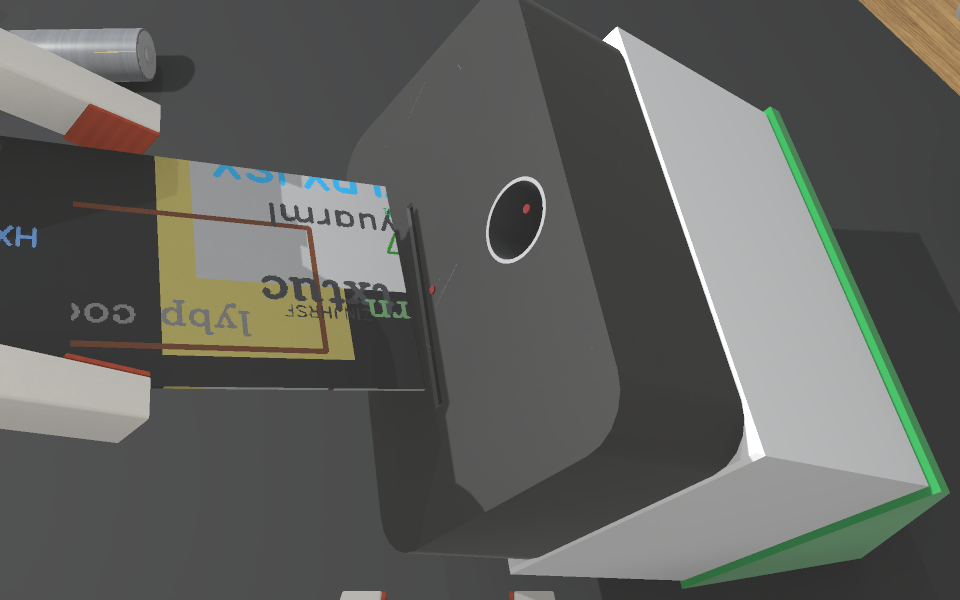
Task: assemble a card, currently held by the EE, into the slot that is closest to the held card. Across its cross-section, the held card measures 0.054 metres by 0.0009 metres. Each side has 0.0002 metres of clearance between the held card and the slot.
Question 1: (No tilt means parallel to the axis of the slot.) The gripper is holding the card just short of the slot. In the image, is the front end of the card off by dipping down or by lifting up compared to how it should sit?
up
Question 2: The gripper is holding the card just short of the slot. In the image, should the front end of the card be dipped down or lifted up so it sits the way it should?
down
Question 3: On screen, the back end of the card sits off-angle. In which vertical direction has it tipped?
Down
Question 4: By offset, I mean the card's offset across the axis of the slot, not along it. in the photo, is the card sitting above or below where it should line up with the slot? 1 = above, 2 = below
1
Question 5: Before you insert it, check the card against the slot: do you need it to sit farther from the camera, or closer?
Farther
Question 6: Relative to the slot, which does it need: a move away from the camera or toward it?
away
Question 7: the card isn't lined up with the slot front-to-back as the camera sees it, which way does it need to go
back, away from the camera
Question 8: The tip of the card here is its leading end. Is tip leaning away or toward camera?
toward
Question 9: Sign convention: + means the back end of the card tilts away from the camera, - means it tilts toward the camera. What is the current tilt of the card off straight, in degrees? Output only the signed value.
+7
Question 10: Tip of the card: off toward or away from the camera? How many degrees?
Toward, 7°
